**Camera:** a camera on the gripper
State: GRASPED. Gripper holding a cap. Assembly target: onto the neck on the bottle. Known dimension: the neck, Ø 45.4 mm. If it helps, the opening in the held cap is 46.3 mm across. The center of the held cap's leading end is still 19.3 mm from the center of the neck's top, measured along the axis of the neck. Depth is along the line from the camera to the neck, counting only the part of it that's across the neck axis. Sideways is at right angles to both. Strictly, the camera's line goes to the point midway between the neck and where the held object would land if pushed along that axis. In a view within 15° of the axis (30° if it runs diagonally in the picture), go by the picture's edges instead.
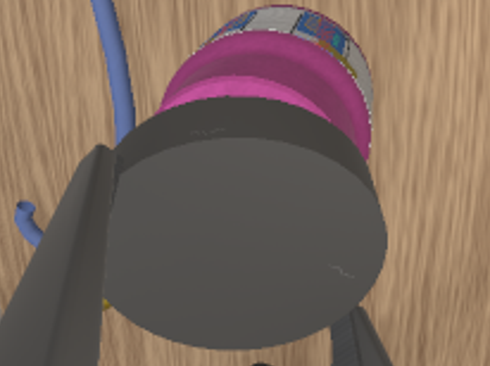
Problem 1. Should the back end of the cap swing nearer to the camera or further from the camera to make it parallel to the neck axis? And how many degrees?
Nearer, 6°
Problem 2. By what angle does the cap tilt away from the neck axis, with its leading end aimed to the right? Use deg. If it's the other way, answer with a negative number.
-16
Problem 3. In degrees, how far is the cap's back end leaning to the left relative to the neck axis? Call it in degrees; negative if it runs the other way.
-16
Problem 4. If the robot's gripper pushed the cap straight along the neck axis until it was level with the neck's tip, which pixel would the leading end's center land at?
(255, 168)
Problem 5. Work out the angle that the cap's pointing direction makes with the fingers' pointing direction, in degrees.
0°
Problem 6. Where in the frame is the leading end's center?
(235, 212)
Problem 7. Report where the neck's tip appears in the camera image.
(241, 180)
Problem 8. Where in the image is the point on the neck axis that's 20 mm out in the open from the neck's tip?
(217, 227)
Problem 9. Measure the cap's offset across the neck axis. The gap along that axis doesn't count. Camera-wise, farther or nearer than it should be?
Nearer
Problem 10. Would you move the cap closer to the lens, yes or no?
No
